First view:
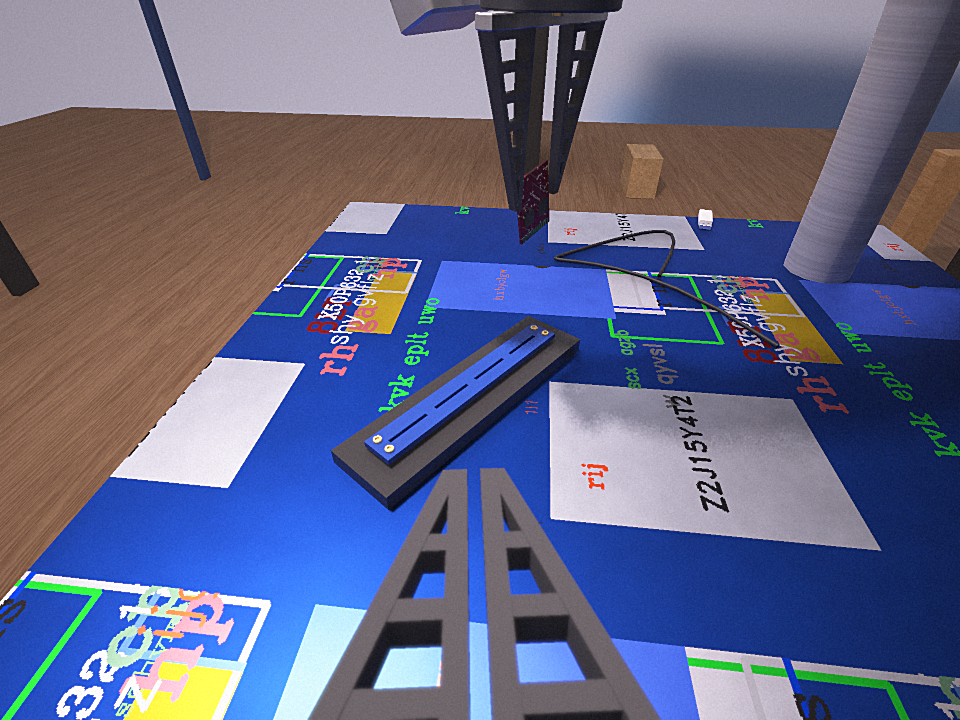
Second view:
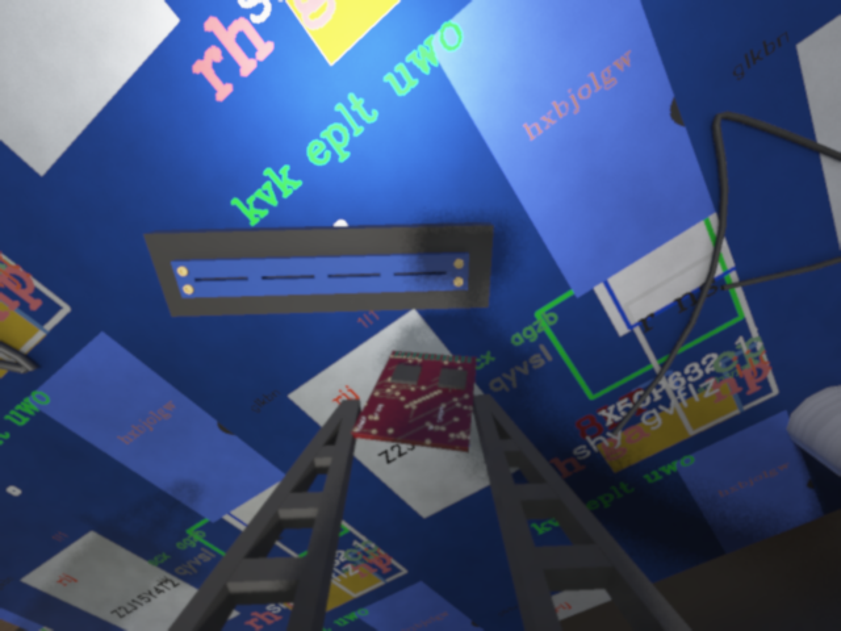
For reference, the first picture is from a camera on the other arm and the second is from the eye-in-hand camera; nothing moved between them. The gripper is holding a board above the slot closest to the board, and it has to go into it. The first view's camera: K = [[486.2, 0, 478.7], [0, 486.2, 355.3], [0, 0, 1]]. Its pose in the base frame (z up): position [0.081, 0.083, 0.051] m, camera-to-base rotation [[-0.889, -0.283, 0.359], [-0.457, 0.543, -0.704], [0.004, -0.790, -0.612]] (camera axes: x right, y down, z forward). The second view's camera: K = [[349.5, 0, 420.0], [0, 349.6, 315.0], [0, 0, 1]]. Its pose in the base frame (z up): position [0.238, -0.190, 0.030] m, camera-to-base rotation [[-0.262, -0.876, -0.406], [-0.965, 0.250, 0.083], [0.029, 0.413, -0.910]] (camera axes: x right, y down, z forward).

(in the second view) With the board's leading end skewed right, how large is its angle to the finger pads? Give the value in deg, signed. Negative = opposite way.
12
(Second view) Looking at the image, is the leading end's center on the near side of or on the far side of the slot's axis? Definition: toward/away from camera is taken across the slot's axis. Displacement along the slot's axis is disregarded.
Far side
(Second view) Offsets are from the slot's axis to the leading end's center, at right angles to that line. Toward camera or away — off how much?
2.0 mm away from the camera.
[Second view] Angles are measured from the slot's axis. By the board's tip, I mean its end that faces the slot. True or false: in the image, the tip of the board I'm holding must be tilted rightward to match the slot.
False
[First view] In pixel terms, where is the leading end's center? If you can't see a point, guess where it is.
(535,232)
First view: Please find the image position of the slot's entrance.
(522,344)
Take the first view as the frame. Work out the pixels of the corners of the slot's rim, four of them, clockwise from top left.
(508,352), (533,335), (535,336), (510,354)
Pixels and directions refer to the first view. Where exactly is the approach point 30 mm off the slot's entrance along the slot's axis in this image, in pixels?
(524,308)
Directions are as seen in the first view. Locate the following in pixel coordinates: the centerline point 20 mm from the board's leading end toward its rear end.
(533,203)
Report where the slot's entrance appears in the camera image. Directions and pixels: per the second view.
(419,274)
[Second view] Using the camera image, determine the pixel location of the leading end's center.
(433,355)
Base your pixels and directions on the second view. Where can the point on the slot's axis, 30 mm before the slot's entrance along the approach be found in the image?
(421,293)
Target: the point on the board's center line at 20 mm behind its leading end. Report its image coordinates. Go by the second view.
(423,392)
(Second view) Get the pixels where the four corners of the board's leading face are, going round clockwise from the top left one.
(392,350), (476,356), (476,361), (392,354)
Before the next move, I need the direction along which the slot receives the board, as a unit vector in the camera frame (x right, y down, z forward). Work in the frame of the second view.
[-0.03, -0.41, 0.91]
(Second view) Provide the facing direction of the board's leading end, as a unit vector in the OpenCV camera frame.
[0.19, -0.42, 0.89]
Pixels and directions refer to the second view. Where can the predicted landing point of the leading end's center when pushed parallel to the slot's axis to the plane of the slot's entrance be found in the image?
(424,277)
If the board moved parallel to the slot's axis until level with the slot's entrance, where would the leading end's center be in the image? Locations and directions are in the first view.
(526,343)
